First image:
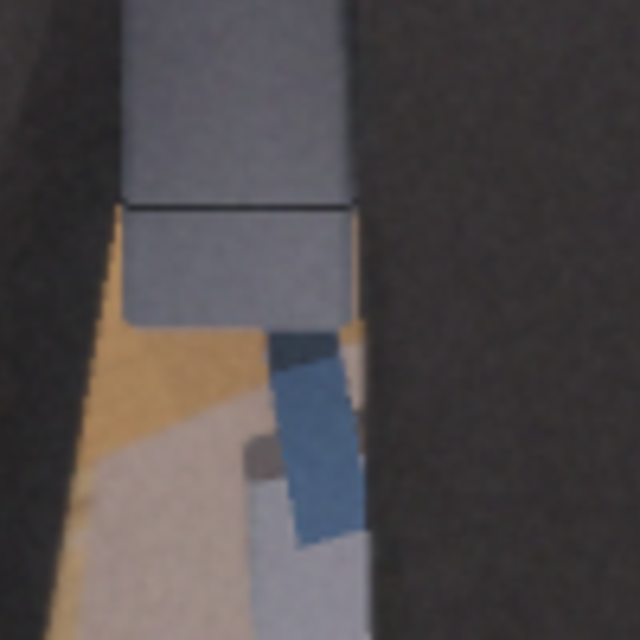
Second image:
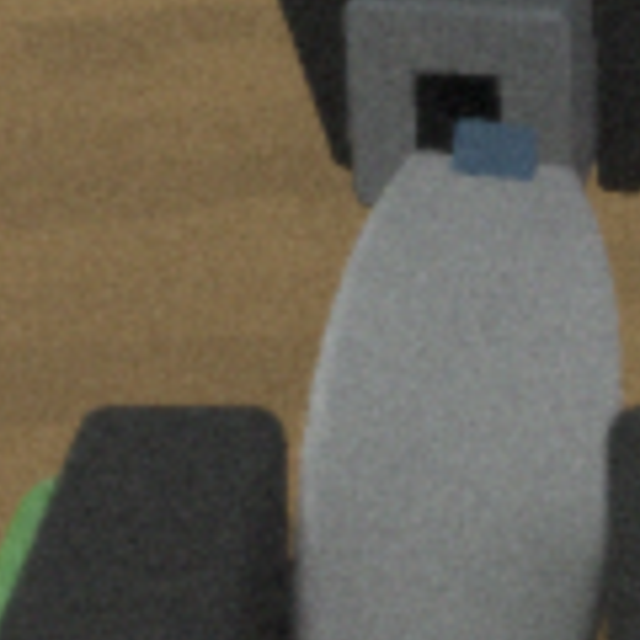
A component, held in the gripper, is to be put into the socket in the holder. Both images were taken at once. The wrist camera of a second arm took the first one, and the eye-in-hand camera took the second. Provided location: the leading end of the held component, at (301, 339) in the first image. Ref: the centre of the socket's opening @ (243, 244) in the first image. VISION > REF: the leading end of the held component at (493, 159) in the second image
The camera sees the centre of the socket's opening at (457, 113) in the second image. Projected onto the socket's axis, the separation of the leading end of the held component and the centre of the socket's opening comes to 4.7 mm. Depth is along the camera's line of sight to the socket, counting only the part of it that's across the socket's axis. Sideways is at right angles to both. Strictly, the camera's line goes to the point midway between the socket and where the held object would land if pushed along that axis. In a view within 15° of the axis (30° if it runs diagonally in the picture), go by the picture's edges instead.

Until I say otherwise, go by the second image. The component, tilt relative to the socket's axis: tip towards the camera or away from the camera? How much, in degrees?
11° away
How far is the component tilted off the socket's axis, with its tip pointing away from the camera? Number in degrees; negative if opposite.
11
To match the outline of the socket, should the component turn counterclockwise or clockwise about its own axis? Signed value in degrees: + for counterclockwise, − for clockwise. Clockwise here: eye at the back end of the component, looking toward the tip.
7
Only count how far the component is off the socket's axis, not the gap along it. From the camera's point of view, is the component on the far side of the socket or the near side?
The near side
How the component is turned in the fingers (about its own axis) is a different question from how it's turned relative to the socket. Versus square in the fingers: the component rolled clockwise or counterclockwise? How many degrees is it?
7° clockwise
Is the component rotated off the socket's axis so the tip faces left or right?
Left
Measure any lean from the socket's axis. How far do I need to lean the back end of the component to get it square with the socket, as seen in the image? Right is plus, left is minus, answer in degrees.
-6°
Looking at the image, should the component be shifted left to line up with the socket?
Yes
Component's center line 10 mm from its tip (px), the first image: (341, 559)
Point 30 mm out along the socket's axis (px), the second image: (274, 424)
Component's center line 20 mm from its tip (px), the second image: (477, 315)
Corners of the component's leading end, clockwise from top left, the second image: (458, 117), (537, 126), (529, 201), (450, 193)
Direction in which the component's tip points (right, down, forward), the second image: [0.00, -0.33, 0.95]
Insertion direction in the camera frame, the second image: [0.19, -0.43, 0.88]
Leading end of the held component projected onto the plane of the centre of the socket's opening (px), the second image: (516, 118)
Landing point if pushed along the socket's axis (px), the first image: (301, 243)
